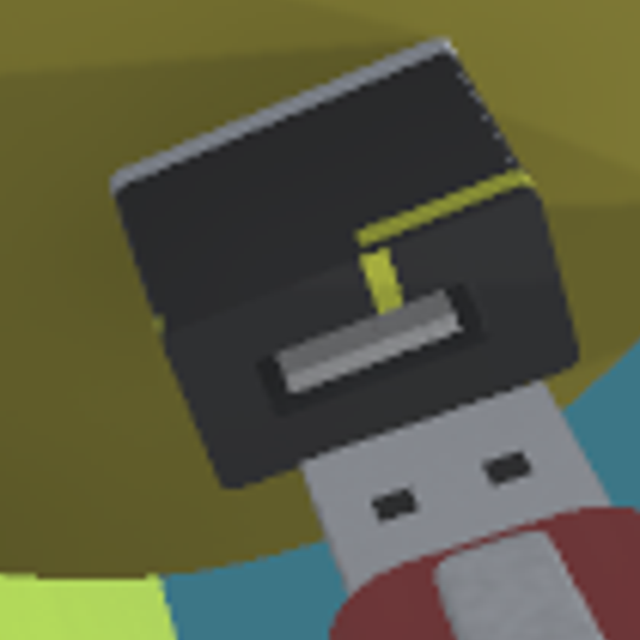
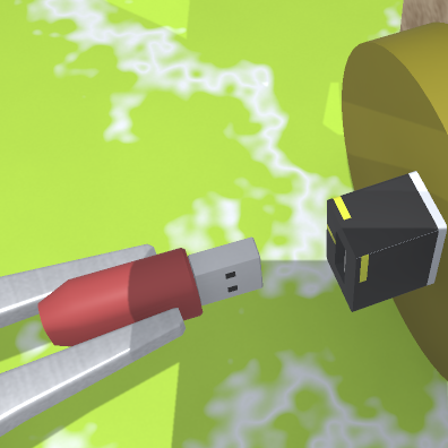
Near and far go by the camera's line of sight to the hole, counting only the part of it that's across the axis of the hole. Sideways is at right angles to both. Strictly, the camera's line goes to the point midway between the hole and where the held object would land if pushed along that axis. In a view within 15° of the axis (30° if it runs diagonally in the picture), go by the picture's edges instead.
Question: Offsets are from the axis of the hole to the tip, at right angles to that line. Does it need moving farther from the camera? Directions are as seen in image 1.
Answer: Yes.

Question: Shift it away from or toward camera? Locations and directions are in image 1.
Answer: Away

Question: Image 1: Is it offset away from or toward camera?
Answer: Toward

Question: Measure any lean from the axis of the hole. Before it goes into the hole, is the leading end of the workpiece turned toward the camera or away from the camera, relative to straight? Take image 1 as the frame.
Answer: away
